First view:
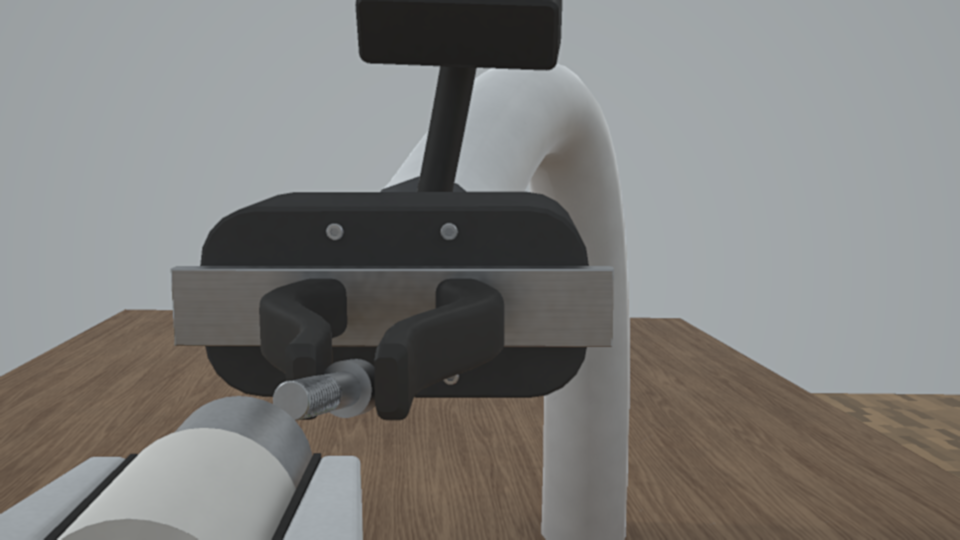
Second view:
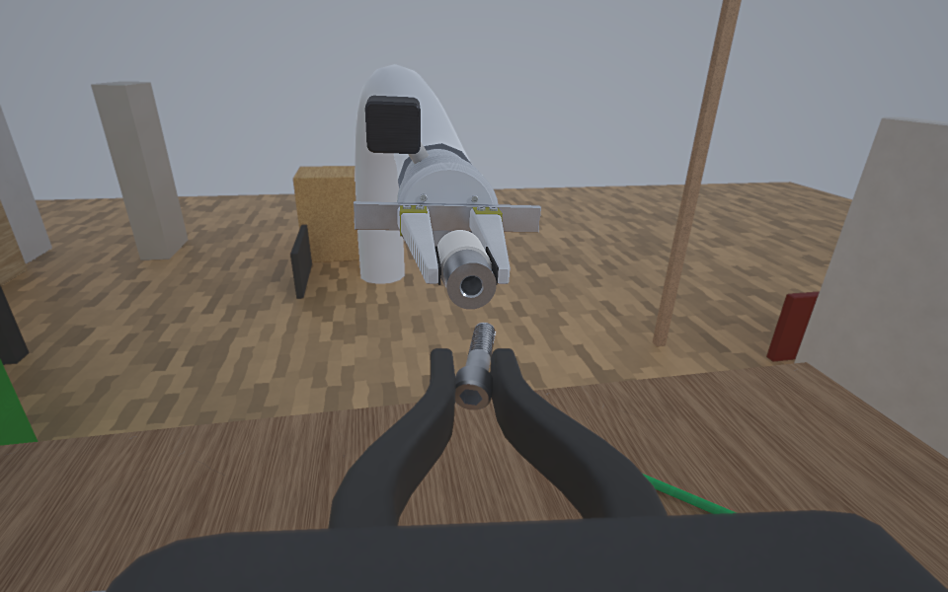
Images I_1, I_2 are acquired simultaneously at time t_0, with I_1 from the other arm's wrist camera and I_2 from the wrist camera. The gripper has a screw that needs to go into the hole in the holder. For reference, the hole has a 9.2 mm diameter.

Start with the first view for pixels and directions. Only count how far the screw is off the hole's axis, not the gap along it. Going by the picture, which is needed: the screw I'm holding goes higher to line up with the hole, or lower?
higher

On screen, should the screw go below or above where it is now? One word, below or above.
above

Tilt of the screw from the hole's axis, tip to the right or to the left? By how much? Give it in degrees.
left, 15 degrees

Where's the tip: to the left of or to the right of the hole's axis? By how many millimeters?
right, 0.4 mm

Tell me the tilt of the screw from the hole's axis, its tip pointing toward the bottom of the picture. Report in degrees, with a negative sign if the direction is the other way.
-11

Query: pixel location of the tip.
(290, 401)

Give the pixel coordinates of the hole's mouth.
(241, 465)

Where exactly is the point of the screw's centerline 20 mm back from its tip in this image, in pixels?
(332, 392)

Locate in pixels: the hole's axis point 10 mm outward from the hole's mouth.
(255, 443)

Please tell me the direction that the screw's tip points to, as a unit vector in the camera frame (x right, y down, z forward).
[-0.26, -0.03, -0.97]

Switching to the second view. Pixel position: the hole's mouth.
(471, 286)

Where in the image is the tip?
(484, 330)

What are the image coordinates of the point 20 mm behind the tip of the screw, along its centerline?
(477, 366)

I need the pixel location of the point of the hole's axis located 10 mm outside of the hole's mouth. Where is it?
(474, 295)

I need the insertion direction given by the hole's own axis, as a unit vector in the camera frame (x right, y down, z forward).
[-0.13, -0.38, 0.91]

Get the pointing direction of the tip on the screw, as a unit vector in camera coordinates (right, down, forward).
[0.14, -0.53, 0.83]

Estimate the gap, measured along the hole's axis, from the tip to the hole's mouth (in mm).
39.7 mm

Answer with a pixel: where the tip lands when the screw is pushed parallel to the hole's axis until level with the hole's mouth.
(470, 290)

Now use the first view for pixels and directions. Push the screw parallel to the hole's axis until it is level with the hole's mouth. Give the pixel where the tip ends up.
(244, 476)
